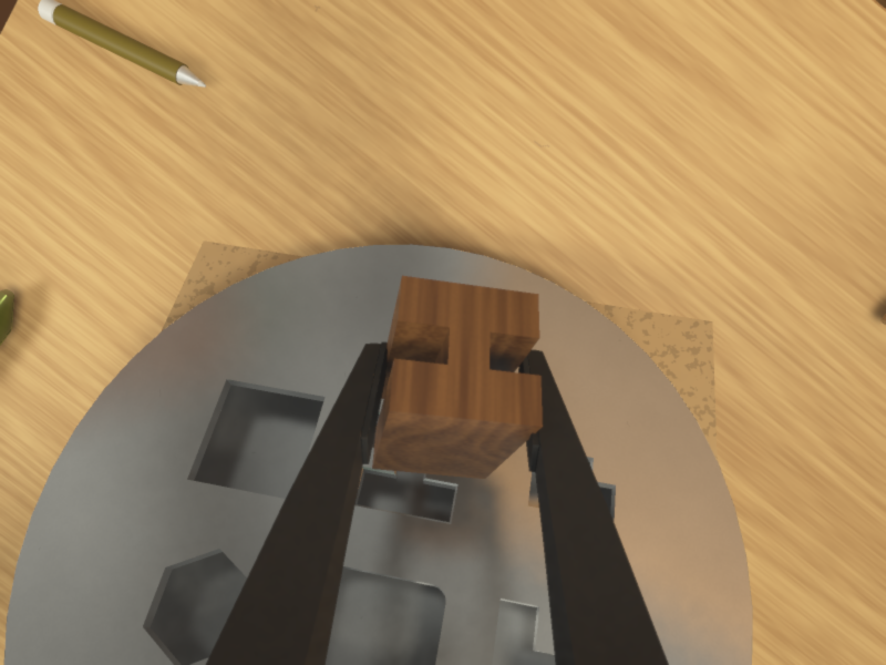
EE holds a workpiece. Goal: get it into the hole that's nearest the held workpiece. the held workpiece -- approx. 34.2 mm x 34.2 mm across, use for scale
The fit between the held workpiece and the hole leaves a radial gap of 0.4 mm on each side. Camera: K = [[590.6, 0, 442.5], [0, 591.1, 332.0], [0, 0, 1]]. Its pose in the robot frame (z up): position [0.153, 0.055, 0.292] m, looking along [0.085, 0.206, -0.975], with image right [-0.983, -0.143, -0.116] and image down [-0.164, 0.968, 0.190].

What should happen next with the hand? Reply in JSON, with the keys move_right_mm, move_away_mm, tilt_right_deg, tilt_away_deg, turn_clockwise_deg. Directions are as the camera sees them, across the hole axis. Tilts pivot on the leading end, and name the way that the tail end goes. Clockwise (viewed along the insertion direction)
{"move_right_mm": -8.5, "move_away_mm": -1.8, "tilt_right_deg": -10, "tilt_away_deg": 3, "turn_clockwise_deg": 8}
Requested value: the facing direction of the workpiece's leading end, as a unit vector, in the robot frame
[0.18, 0.63, -0.76]
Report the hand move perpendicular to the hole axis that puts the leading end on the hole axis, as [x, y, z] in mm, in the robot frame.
[7.6, 3.2, 2.7]
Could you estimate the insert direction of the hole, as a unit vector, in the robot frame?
[0.00, 0.64, -0.77]
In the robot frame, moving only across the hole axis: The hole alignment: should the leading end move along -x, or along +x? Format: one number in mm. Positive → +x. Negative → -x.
7.6
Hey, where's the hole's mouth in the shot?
(411, 465)
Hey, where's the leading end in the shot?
(432, 419)
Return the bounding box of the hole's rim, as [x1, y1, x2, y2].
[357, 414, 464, 520]
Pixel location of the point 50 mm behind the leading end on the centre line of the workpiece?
(466, 354)
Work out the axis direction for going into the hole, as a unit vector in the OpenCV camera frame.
[0.00, 0.47, 0.88]
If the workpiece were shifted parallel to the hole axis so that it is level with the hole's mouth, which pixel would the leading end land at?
(433, 458)
